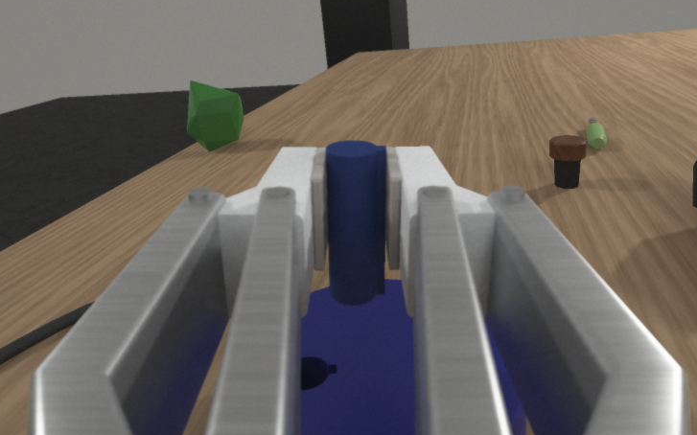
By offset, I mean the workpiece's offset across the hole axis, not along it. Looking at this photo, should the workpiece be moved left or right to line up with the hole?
It should be moved left.
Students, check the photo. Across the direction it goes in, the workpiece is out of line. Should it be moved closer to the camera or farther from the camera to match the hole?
Closer
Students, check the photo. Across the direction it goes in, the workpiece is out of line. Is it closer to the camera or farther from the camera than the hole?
Farther
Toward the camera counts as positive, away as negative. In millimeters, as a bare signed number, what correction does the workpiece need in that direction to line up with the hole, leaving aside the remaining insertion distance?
1.9
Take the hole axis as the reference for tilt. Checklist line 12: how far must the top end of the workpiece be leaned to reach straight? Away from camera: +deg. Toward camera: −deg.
3°
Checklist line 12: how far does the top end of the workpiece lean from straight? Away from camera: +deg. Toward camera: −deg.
-3°
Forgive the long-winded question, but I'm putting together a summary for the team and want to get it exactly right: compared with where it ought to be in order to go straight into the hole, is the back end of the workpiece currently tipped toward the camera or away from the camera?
Toward
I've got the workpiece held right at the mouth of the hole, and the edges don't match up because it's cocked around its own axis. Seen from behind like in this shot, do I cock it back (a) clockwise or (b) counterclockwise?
b
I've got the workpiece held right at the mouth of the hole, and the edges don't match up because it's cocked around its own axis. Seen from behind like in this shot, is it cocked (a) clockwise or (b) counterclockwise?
a
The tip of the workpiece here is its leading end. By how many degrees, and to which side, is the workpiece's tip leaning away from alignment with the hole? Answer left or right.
5 degrees, left
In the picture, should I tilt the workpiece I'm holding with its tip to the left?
No
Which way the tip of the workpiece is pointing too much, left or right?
It points too much to the left.
